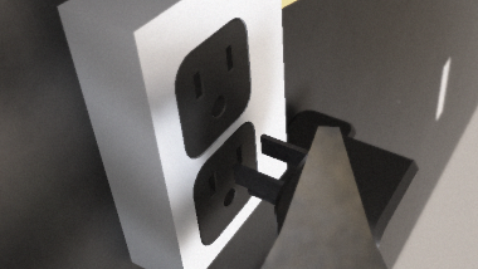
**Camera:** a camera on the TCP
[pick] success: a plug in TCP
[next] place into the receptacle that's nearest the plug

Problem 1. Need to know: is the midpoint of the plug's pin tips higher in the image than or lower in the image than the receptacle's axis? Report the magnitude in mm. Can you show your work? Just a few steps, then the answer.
Tip at (249, 171), receptacle at (228, 183)
Gap along the axis ≈ 6.4 mm
Pushed straight in, it lands at (230, 163)
Its miss has a component of 19.5 px up in the image
Scale that way ≈ 3.66 px/mm
Offset = 19.5 / 3.66 = 5.3 mm
So: Higher, 5.3 mm
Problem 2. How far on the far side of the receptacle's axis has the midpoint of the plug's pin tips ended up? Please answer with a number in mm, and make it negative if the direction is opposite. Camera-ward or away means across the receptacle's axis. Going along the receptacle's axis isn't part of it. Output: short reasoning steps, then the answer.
Tip at (249, 171), receptacle at (228, 183)
Gap along the axis ≈ 6.4 mm
Pushed straight in, it lands at (230, 163)
Its miss has a component of 6.6 px towards the camera
Scale that way ≈ 1.62 px/mm
Offset = 6.6 / 1.62 = 4.1 mm
So: -4.1
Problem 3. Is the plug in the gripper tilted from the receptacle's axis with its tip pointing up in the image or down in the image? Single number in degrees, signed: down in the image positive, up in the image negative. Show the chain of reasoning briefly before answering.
Tip at (249, 171)
30 mm back along its center line: (348, 210)
If it were straight, that would be at (348, 210)
The difference has a component of 0.0 px down in the image
At about 3.98 px/mm, that's 0.0 / 3.98 = 0.0 mm
Its rear end leans asin(0.0 / 30) = 0° that way
So: 0
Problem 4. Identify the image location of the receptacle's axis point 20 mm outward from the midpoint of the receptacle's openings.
(290, 209)
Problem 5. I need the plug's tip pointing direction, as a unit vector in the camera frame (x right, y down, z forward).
[-0.89, -0.29, 0.35]
